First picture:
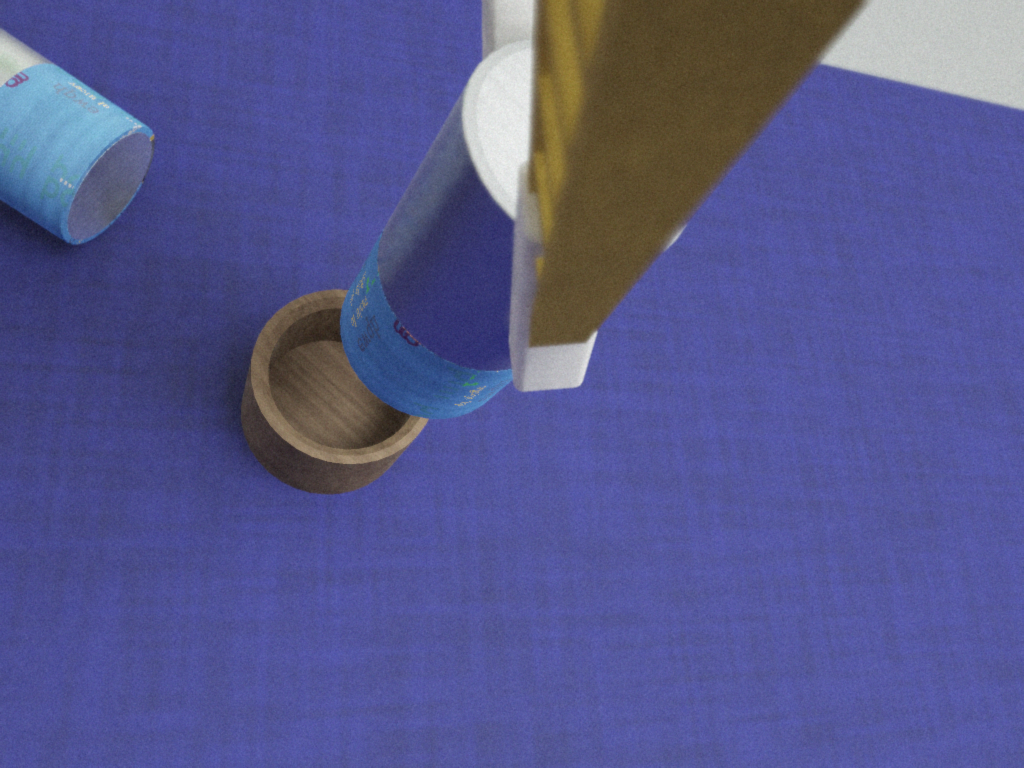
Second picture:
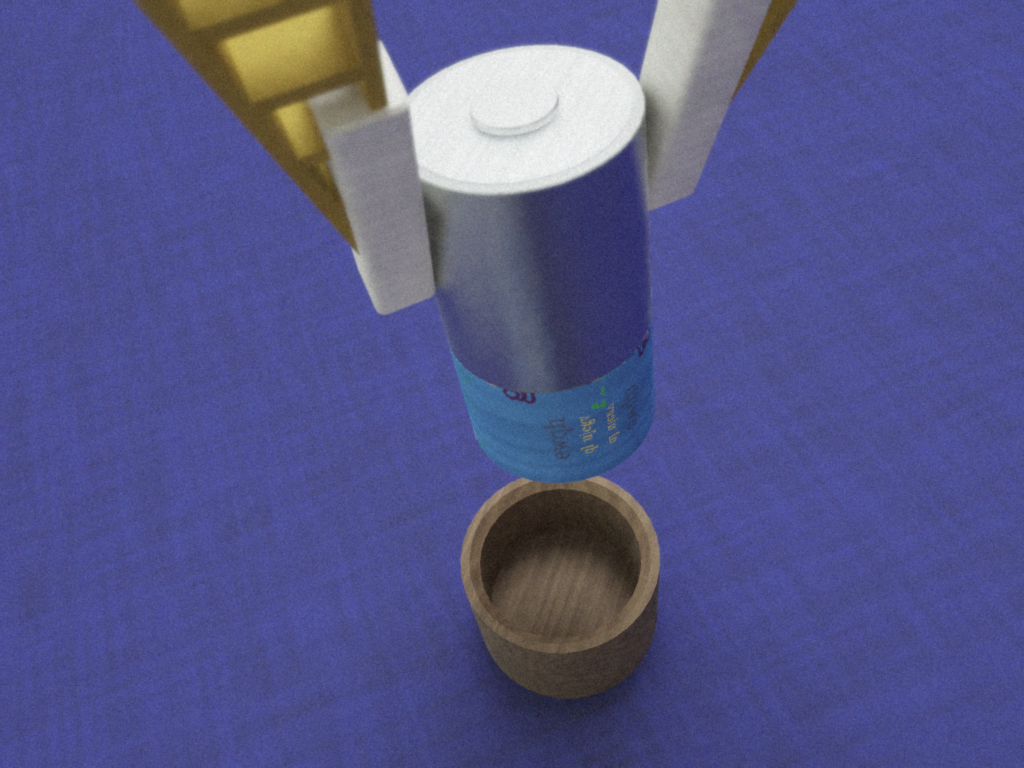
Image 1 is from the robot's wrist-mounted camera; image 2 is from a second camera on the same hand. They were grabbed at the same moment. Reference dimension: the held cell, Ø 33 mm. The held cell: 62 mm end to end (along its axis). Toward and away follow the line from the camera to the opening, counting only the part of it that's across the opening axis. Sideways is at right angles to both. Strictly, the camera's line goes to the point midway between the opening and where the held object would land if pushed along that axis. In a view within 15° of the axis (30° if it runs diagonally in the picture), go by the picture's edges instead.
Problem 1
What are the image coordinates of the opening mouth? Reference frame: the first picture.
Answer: [347, 373]
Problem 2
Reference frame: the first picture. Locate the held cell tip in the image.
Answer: [427, 335]
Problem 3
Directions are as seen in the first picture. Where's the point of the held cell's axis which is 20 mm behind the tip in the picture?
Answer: [467, 287]
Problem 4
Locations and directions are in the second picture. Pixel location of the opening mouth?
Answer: [559, 555]
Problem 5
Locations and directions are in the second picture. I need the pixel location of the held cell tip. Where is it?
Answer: [562, 407]
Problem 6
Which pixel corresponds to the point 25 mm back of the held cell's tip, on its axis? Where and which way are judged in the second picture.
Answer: [546, 310]
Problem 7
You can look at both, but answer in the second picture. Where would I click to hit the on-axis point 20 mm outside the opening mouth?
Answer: [551, 509]
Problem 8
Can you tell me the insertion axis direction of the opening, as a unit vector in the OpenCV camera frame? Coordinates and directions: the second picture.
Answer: [0.11, 0.60, 0.79]
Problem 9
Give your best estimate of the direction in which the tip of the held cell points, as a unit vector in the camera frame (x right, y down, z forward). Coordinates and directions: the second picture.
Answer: [0.14, 0.64, 0.75]
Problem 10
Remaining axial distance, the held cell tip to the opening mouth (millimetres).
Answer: 40 mm
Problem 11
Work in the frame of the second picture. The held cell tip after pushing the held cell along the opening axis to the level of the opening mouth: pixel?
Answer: [574, 513]
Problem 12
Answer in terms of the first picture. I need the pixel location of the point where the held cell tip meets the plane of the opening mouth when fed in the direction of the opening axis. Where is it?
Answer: [381, 404]
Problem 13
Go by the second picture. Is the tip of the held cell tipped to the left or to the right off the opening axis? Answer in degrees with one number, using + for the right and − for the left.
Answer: +1
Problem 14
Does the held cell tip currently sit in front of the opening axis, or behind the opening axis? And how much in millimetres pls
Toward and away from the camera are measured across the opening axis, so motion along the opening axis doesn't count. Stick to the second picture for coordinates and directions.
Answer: 9 mm behind
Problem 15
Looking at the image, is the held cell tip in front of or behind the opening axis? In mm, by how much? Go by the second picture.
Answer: 9 mm behind
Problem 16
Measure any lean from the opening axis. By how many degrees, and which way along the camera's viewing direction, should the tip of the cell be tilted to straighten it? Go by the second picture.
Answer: 4° away from the camera
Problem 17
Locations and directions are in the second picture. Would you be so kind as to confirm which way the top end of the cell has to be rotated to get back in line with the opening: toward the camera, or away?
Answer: Toward
